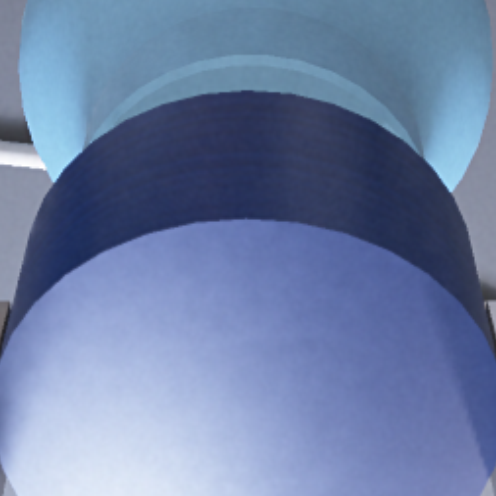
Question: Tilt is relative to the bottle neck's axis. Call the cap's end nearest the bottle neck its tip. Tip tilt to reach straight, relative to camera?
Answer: 4° away from the camera.
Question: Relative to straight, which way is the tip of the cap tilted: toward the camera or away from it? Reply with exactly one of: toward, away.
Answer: toward
